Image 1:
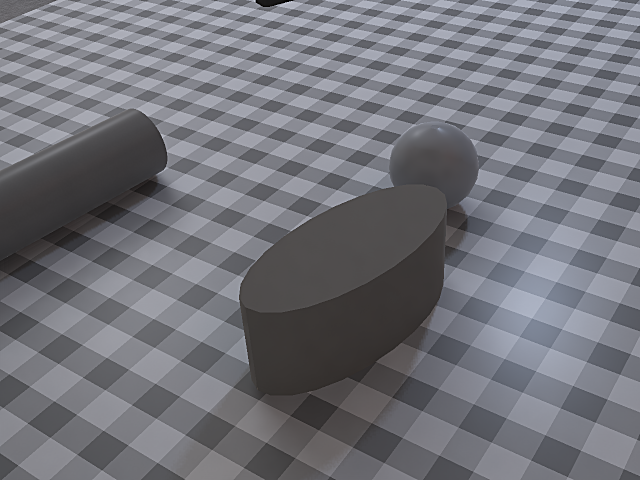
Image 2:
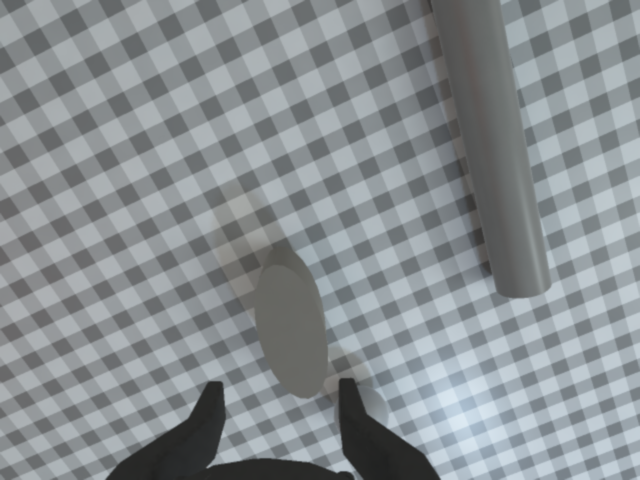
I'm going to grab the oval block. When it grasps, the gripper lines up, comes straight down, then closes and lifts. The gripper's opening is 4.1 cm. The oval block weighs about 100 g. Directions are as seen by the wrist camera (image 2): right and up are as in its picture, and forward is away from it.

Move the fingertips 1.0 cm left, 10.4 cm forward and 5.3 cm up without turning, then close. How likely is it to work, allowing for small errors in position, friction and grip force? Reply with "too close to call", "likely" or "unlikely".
unlikely

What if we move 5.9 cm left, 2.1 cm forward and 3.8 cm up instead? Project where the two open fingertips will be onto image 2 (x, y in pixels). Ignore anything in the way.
(94, 289) and (194, 287)

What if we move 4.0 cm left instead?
(114, 401) and (228, 398)
